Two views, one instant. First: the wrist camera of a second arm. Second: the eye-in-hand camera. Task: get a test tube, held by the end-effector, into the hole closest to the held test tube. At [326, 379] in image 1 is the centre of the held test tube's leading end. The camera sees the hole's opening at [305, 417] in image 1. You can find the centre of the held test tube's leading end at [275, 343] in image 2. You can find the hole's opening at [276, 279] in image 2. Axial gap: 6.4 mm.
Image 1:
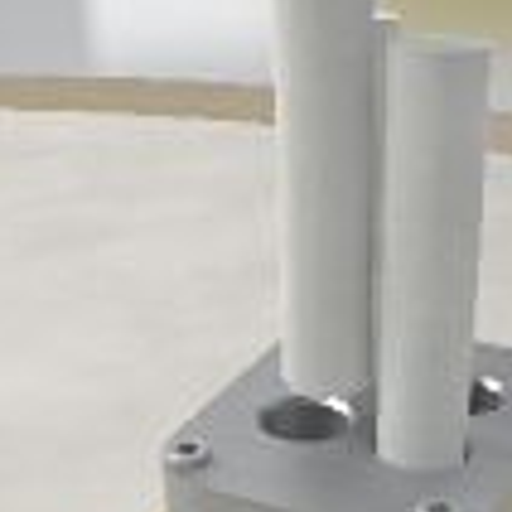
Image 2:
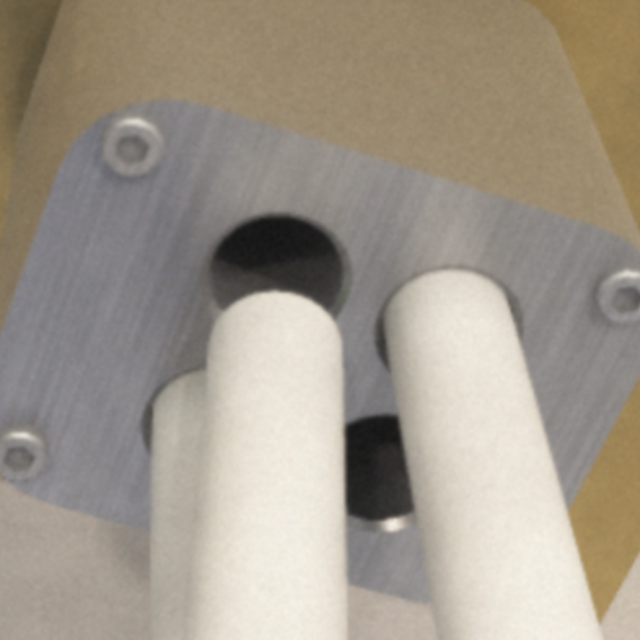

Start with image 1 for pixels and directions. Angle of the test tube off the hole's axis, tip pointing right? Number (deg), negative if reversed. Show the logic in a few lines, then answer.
Tip at [326, 379]
30 mm back along its center line: [325, 176]
If it were straight, that would be at [326, 172]
The difference has a component of 1.1 px left
At about 7.94 px/mm, that's 1.1 / 7.94 = 0.1 mm
Its tail end leans asin(0.1 / 30) = 0° that way
Answer: 0

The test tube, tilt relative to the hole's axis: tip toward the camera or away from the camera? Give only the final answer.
Away
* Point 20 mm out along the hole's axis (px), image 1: [304, 287]
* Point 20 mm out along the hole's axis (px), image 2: [287, 397]
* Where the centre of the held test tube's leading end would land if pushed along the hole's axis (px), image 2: [272, 308]
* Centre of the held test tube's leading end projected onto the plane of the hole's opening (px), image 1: [326, 419]

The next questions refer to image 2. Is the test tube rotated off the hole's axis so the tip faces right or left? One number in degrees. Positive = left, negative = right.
-4

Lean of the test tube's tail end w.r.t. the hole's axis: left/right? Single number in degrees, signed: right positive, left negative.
-4
